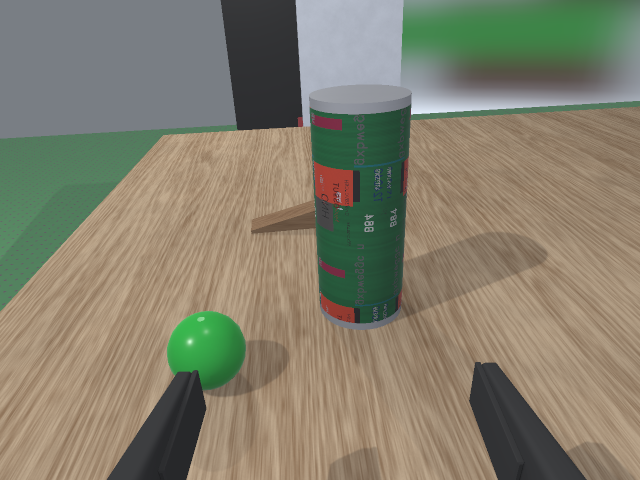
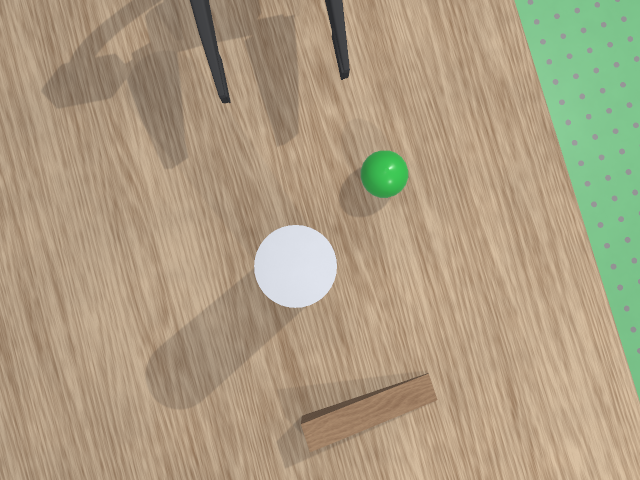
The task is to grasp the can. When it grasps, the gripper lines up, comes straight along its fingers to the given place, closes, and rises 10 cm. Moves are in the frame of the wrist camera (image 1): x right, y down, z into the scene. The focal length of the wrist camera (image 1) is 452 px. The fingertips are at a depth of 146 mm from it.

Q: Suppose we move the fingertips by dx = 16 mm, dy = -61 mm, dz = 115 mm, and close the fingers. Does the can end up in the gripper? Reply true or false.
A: true

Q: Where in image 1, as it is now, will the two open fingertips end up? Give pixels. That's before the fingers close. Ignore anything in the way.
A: (282, 218) and (432, 212)
